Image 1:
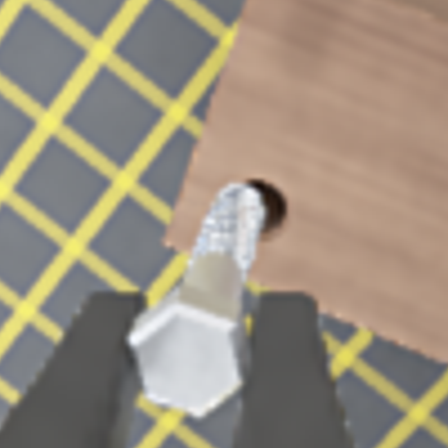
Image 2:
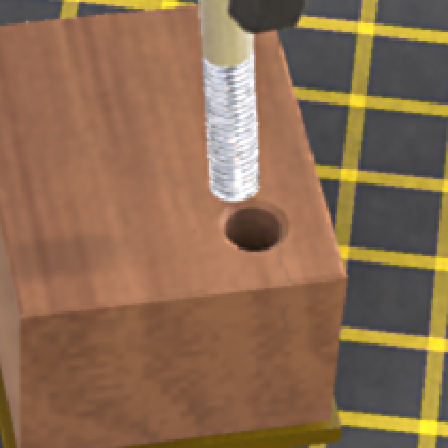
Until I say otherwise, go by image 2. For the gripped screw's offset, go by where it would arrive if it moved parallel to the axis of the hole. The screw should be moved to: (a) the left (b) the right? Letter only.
b
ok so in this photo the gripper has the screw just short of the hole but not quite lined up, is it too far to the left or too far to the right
too far to the left
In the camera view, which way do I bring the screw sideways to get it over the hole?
To the right
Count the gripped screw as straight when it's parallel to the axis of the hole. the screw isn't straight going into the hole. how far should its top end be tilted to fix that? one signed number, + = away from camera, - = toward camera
-7°
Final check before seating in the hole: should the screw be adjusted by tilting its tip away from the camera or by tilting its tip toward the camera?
It should be adjusted by tilting its tip 7° away from the camera.
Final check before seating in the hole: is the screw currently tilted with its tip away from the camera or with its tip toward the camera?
It is tilted with its tip 7° toward the camera.
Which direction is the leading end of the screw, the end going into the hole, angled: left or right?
right
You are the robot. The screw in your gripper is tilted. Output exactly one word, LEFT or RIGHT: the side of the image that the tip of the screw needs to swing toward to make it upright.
LEFT
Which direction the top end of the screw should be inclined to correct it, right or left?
It should be inclined to the right.
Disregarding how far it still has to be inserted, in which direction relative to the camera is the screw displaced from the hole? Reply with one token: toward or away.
toward
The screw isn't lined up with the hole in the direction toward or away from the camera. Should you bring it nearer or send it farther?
Farther
